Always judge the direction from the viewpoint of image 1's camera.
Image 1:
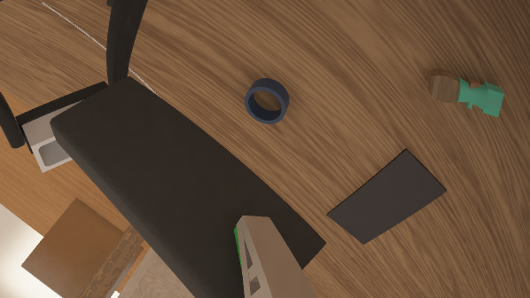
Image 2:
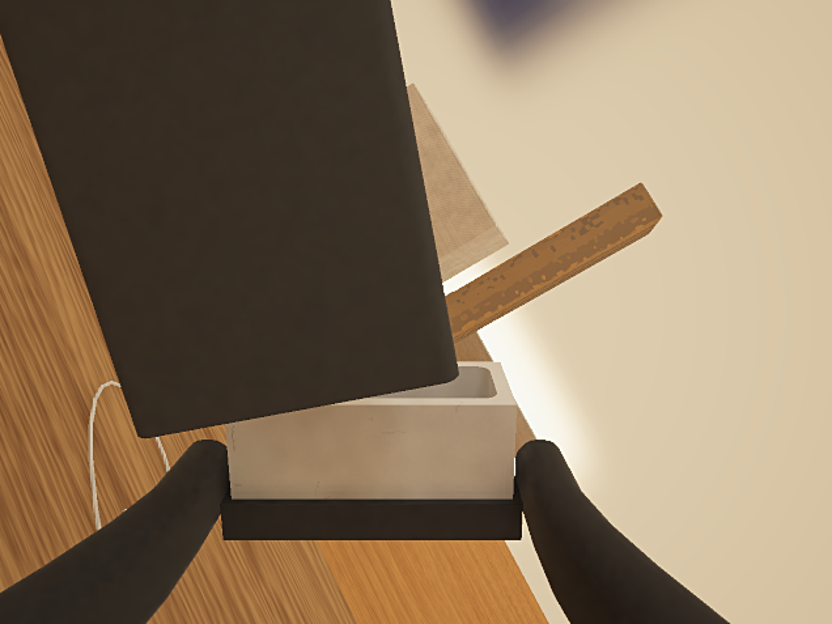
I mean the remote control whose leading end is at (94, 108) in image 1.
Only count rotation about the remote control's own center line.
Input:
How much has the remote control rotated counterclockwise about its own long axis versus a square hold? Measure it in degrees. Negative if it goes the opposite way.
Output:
11.6
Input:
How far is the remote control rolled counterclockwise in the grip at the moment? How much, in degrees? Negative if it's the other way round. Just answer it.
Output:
11.6
